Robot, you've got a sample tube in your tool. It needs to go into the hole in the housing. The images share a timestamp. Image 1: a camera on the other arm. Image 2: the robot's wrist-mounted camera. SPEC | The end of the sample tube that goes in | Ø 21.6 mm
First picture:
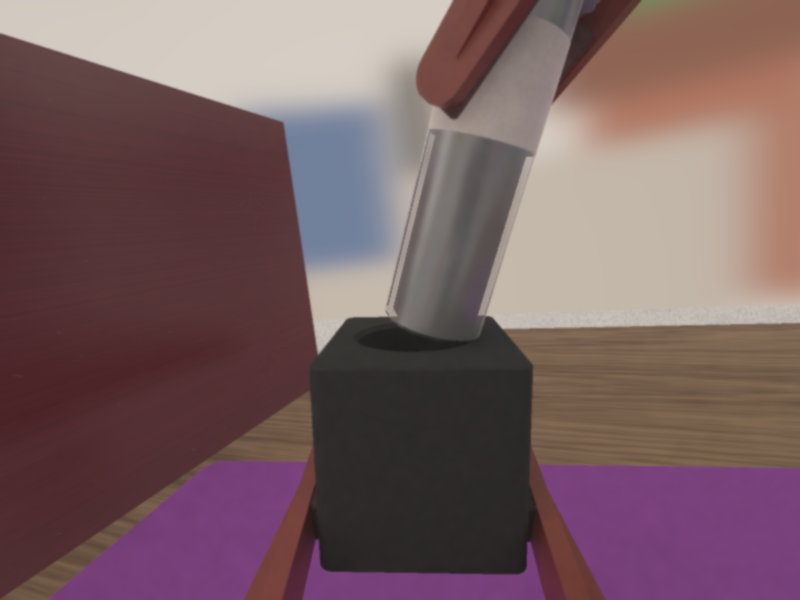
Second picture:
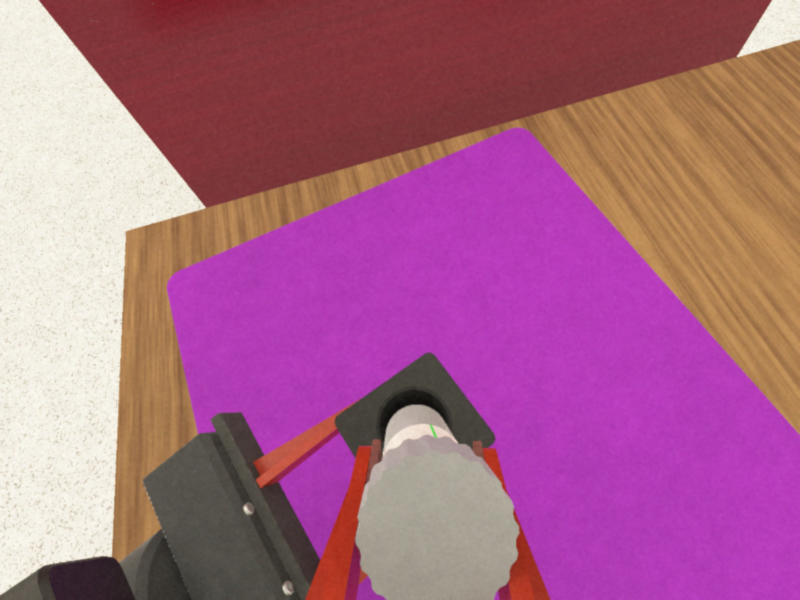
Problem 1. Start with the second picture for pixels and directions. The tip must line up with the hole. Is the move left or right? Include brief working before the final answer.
Tip at (416, 436), hole at (414, 424)
Gap along the axis ≈ 2.8 mm
Pushed straight in, it lands at (416, 436)
Its miss has a component of 2.5 px right
Scale that way ≈ 2.81 px/mm
Offset = 2.5 / 2.81 = 0.9 mm
Answer: left

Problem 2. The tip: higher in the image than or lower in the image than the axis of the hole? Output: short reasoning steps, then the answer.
Tip at (416, 436), hole at (414, 424)
Gap along the axis ≈ 2.8 mm
Pushed straight in, it lands at (416, 436)
Its miss has a component of 12.1 px down in the image
Scale that way ≈ 2.93 px/mm
Offset = 12.1 / 2.93 = 4.1 mm
Answer: lower

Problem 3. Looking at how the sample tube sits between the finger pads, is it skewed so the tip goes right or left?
left

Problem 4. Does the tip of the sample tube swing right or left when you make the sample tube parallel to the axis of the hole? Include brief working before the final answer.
Tip at (416, 436)
50 mm back along its center line: (426, 480)
If it were straight, that would be at (412, 419)
The difference has a component of 12.8 px right
At about 4.25 px/mm, that's 12.8 / 4.25 = 3.0 mm
Its tail end leans asin(3.0 / 50) = 3° that way, so its tip points left
Answer: right

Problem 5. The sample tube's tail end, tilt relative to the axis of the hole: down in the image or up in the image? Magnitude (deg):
down, 16°

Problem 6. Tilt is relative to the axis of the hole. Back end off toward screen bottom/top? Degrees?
Toward screen bottom, 16°
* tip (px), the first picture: (431, 324)
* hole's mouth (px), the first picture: (414, 334)
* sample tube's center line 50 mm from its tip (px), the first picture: (497, 82)
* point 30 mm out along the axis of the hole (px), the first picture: (412, 199)
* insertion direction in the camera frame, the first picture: [0.02, 0.99, 0.16]
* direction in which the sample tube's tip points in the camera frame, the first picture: [-0.23, 0.93, 0.27]
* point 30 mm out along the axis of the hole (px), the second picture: (411, 414)
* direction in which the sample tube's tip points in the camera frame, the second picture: [0.00, 0.11, 0.99]
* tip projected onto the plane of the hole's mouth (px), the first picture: (431, 336)

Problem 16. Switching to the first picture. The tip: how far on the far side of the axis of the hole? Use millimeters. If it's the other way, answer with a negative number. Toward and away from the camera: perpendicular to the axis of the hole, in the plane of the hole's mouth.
-1.6

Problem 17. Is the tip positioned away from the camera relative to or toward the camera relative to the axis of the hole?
toward
